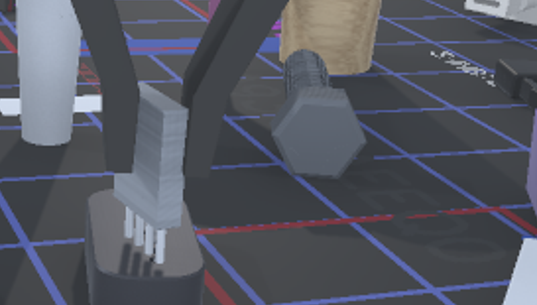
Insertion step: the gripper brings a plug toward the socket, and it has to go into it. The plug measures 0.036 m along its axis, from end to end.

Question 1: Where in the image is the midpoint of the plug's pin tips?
(143, 248)
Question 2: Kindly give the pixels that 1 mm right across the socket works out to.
4.3
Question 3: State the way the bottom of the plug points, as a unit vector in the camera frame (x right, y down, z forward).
[-0.07, 0.92, 0.39]
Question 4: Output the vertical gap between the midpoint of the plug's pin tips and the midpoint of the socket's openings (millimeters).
1.2 mm
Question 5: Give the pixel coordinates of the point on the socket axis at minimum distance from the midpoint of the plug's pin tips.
(153, 241)
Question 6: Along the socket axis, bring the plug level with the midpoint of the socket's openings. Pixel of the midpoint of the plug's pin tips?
(143, 253)
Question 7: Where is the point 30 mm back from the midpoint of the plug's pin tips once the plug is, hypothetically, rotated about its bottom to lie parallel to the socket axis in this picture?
(151, 123)
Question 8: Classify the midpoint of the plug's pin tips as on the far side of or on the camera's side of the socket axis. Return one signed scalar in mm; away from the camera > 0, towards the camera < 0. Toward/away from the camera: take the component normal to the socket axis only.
-4.6
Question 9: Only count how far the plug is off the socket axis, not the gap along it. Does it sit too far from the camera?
No.
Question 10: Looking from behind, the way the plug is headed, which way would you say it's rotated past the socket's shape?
Counterclockwise.
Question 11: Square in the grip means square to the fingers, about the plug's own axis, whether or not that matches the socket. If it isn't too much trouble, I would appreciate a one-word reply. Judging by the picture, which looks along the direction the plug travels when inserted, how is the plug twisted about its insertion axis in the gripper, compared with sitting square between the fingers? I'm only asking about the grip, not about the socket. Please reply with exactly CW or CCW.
CCW
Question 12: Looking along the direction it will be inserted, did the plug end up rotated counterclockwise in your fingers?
Yes
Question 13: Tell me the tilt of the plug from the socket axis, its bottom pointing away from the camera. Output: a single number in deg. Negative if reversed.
0.0
